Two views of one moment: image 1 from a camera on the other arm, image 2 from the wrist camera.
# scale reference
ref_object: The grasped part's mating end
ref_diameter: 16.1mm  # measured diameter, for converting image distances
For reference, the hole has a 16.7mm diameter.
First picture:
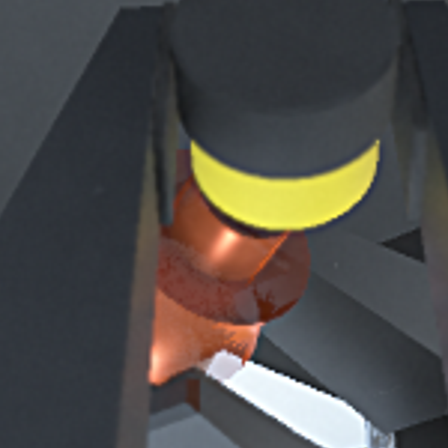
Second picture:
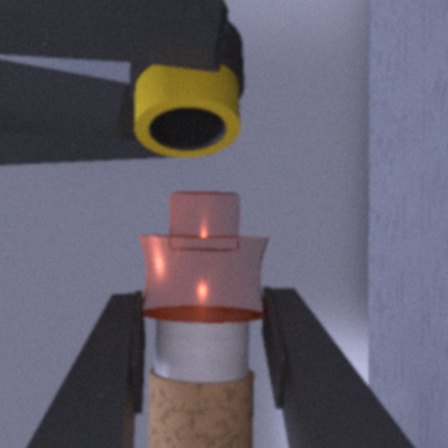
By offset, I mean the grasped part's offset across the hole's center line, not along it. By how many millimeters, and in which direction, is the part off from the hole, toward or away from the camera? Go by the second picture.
5 mm away from the camera
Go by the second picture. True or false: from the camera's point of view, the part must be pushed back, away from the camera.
False
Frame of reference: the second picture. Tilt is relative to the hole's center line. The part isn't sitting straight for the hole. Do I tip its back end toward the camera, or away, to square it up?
Toward
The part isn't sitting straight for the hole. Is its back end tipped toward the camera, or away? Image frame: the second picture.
Away
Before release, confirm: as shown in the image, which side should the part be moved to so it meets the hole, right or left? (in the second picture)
Left
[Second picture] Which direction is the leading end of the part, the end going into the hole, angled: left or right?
right
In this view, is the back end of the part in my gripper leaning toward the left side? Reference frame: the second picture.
Yes
